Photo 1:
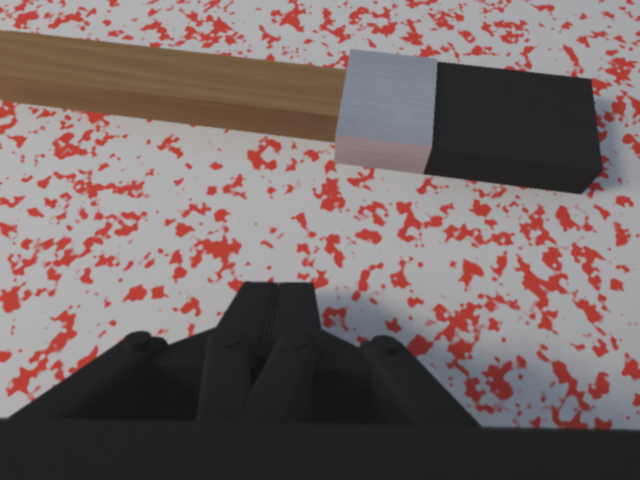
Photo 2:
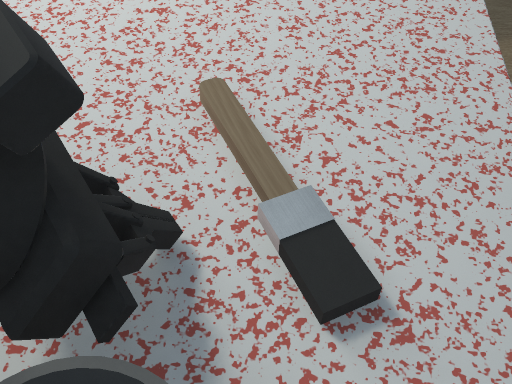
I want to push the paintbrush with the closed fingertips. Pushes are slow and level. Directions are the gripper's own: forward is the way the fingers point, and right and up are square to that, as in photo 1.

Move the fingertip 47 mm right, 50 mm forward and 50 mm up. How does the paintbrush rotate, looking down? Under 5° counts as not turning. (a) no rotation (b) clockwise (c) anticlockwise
c

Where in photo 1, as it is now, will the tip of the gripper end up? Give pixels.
[448, 84]

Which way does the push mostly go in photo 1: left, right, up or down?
up
